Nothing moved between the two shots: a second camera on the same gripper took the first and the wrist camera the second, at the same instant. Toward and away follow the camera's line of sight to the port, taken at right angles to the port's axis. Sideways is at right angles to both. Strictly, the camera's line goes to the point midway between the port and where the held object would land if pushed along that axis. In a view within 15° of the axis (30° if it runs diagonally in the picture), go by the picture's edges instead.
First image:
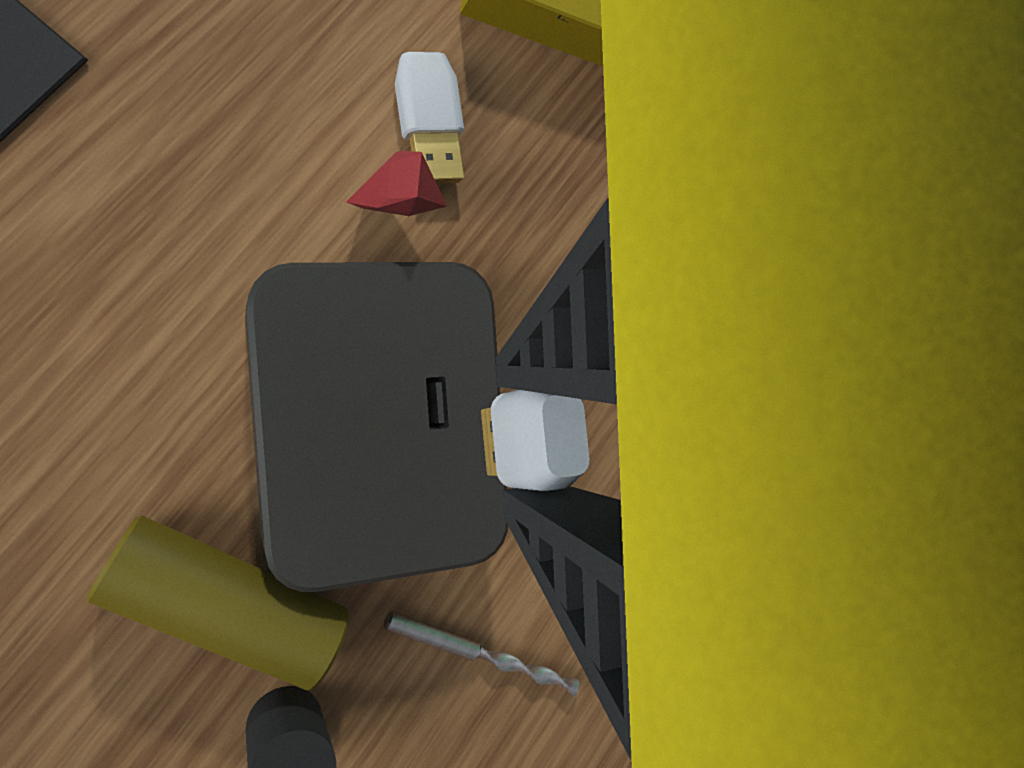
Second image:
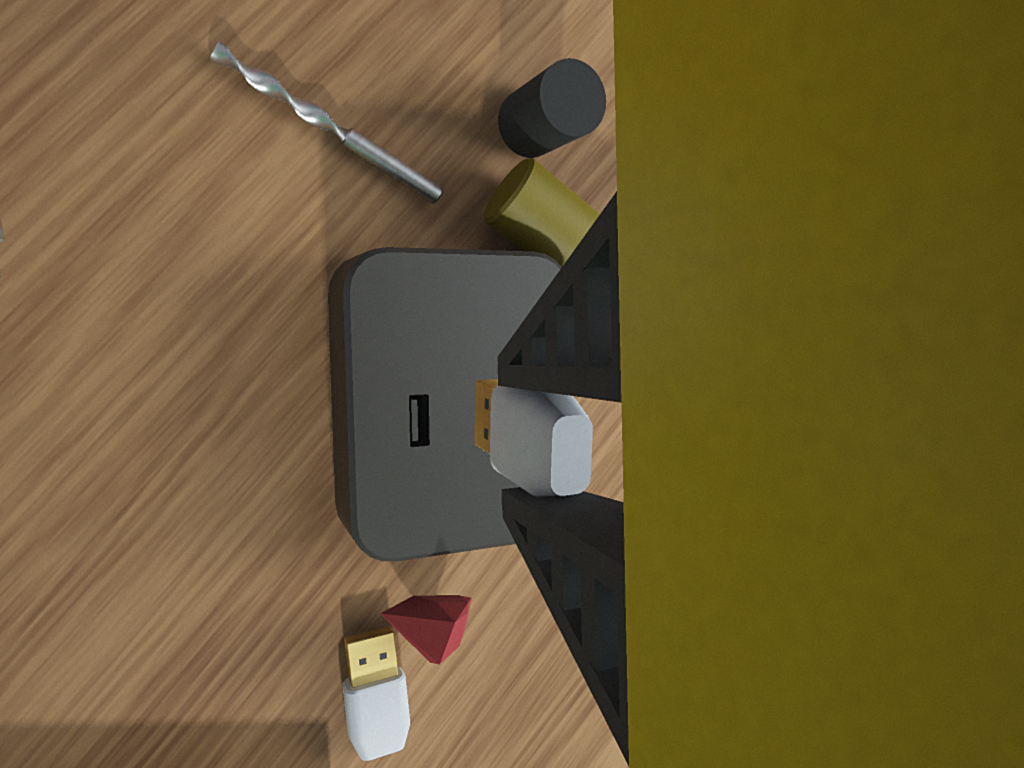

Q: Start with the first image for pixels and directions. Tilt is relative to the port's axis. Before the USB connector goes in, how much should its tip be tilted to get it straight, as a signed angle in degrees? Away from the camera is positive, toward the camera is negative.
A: -2°

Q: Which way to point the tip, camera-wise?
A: Toward the camera.
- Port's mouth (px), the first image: (437, 402)
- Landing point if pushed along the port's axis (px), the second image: (422, 391)
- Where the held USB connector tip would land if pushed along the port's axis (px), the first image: (435, 432)
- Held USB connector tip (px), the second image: (485, 411)

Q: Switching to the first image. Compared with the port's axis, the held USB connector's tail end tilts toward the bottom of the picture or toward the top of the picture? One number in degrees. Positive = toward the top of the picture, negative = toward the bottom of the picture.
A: 4

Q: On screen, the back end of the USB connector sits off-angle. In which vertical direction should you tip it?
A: Down
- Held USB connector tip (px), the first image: (495, 441)
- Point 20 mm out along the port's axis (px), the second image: (446, 433)

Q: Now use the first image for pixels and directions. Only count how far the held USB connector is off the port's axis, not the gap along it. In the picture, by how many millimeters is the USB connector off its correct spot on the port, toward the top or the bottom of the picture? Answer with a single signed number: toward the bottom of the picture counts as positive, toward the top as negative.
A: +6.9 mm

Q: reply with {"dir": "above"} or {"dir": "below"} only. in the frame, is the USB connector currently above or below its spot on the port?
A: {"dir": "below"}
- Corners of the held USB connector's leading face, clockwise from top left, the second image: (474, 379), (497, 378), (496, 442), (473, 444)
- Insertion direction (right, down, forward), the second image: [-0.40, -0.09, 0.91]
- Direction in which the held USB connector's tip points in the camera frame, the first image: [-0.35, 0.09, 0.93]
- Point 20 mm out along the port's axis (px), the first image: (462, 403)
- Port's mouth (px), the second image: (419, 420)
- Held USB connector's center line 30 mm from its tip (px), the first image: (560, 435)
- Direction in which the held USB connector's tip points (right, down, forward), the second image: [-0.42, -0.17, 0.89]
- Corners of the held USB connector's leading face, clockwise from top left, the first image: (480, 409), (503, 407), (510, 472), (486, 475)

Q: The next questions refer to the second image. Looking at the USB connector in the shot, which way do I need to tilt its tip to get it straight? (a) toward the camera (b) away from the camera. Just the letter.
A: b

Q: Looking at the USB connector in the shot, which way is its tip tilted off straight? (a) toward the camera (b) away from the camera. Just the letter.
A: a
